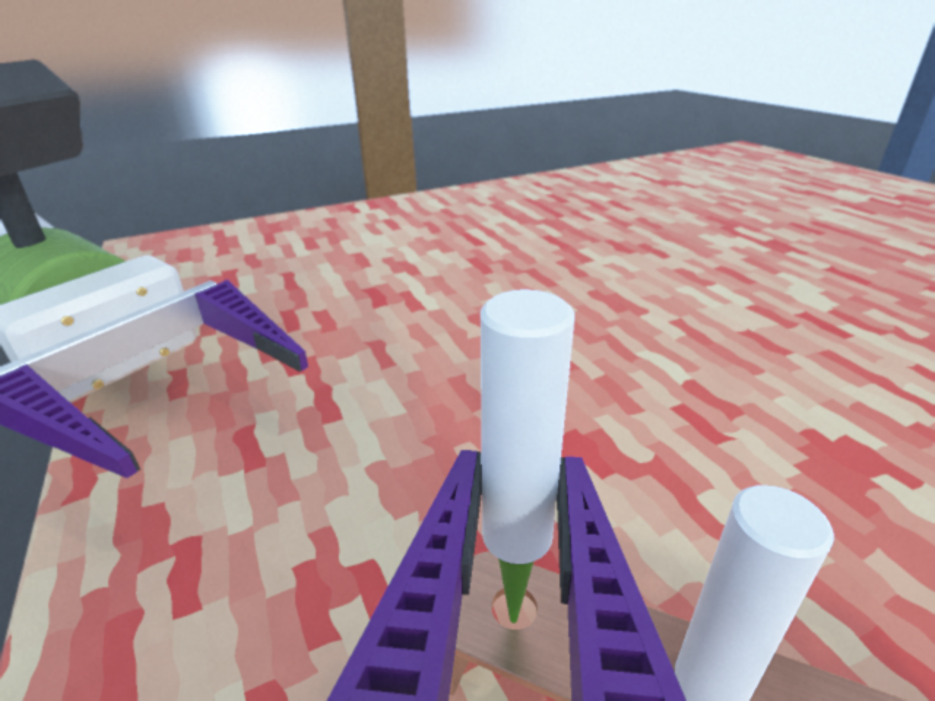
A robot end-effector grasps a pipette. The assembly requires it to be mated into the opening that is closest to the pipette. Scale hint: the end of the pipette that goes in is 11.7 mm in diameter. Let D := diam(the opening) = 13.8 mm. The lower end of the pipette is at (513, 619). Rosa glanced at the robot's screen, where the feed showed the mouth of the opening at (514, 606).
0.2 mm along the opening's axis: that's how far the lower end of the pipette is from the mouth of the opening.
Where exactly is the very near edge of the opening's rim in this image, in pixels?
(513, 629)

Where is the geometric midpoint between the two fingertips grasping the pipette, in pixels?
(520, 468)

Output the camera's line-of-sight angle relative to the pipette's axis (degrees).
31.0

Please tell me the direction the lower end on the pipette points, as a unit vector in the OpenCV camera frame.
[0.02, 0.84, 0.54]

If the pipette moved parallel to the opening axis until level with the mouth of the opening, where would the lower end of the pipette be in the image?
(513, 619)

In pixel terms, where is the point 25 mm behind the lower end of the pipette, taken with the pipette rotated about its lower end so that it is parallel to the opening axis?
(515, 566)

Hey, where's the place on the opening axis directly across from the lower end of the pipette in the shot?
(514, 606)

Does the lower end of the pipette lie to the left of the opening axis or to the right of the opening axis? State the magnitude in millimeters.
0.1 mm left

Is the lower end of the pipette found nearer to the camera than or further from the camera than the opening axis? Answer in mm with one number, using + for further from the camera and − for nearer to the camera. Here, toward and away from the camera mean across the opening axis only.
-4.0

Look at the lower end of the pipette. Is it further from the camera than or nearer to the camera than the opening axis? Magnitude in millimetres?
4.0 mm nearer
